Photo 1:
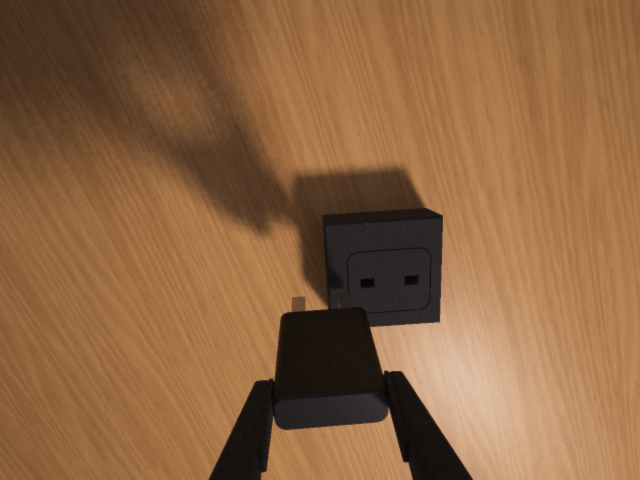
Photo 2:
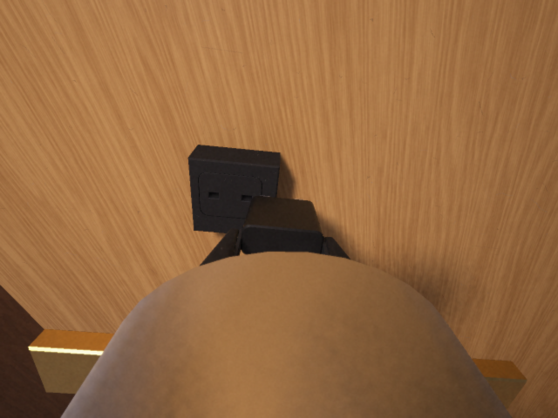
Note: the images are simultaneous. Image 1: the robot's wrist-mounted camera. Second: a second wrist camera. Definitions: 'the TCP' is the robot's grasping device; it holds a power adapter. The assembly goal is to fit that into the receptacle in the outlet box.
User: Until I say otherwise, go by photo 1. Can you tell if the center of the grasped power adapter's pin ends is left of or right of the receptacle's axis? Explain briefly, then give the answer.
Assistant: Tip at (321, 297), receptacle at (389, 281)
Gap along the axis ≈ 4.7 mm
Pushed straight in, it lands at (321, 293)
Its miss has a component of 68.5 px left
Scale that way ≈ 2.0 px/mm
Offset = 68.5 / 2.0 = 34.2 mm
Answer: left
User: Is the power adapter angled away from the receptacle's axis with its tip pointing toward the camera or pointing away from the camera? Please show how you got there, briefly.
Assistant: Tip at (321, 297)
50 mm back along its center line: (328, 382)
If it were straight, that would be at (325, 360)
The difference has a component of 24.5 px away from the camera
At about 2.55 px/mm, that's 24.5 / 2.55 = 9.6 mm
Its rear end leans asin(9.6 / 50) = 11° that way, so its tip points toward the camera
Answer: toward
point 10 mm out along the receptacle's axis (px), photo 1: (394, 289)
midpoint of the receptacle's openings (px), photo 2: (230, 197)
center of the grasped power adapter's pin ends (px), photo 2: (281, 200)
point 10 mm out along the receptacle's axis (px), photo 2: (227, 204)
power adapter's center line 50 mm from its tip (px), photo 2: (281, 233)
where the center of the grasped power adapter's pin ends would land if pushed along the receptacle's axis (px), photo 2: (281, 196)
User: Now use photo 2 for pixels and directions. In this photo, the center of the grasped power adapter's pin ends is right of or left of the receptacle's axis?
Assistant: right
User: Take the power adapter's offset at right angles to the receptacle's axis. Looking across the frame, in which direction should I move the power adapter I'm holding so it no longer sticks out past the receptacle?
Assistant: To the left.
